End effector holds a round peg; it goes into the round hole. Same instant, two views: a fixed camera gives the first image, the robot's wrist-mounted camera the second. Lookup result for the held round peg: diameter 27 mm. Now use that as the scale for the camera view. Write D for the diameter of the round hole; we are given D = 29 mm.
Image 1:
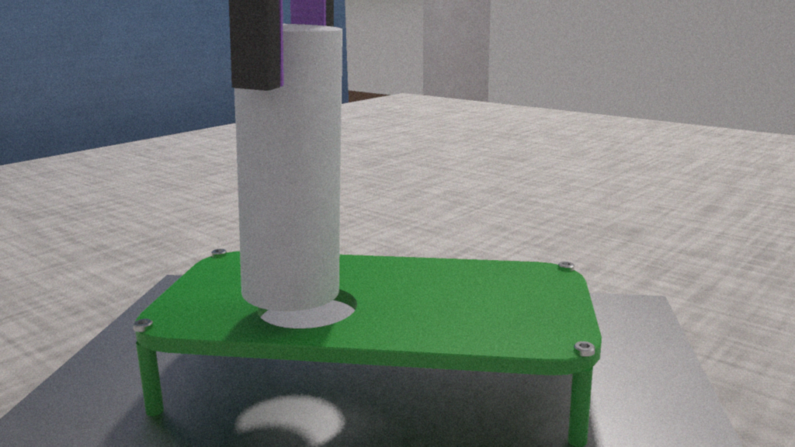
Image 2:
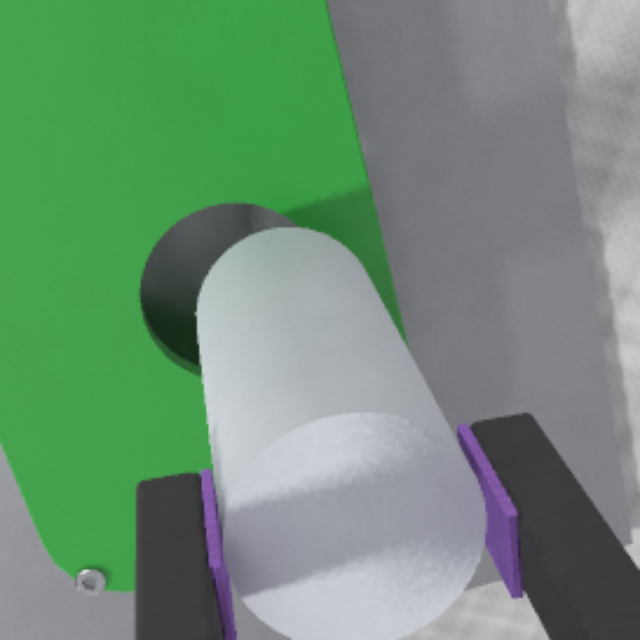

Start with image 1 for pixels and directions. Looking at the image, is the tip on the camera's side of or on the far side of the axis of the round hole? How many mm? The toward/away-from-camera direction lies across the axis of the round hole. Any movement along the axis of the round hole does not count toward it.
5.8 mm to the camera's side
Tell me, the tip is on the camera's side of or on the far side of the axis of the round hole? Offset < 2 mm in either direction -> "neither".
Camera's side
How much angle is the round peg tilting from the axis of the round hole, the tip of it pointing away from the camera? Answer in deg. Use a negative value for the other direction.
1
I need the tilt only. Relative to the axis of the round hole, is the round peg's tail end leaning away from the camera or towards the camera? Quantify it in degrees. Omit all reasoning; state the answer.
1° towards
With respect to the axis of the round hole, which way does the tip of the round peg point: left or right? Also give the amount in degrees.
3° left
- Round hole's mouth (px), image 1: [307, 305]
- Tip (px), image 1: [290, 290]
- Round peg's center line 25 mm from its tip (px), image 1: [289, 205]
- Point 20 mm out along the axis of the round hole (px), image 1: [303, 241]
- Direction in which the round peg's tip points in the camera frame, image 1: [-0.04, 0.95, 0.32]
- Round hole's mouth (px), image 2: [233, 295]
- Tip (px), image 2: [286, 316]
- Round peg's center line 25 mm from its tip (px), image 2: [304, 375]
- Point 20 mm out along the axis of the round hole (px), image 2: [244, 344]
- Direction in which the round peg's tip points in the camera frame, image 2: [-0.06, -0.44, 0.90]
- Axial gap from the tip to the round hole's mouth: 7.8 mm
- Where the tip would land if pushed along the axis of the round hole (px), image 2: [280, 298]
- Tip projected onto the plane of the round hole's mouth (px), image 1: [292, 315]
